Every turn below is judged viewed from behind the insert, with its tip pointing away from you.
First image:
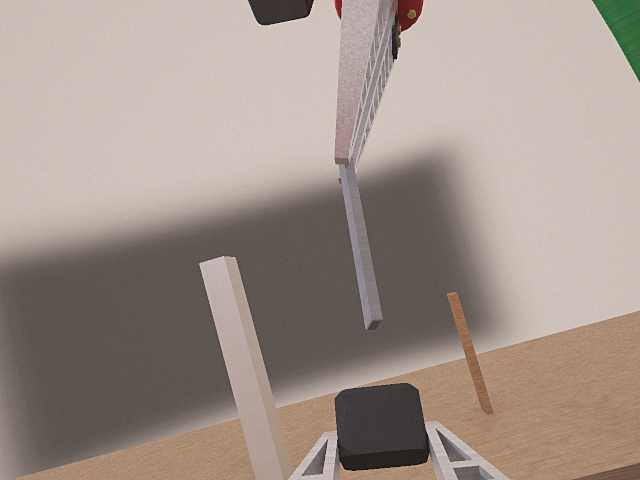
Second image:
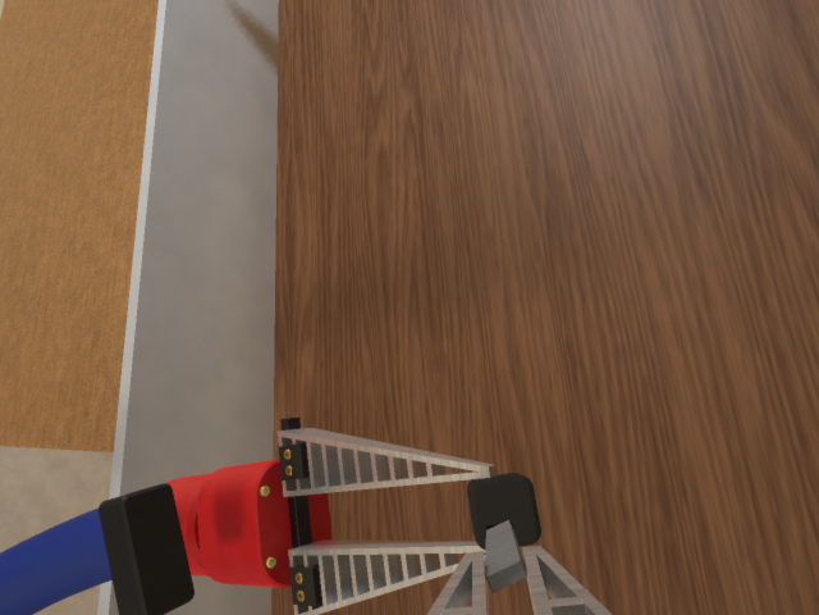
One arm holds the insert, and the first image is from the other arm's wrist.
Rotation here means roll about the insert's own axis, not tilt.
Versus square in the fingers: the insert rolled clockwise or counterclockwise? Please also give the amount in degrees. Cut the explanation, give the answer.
18° counterclockwise
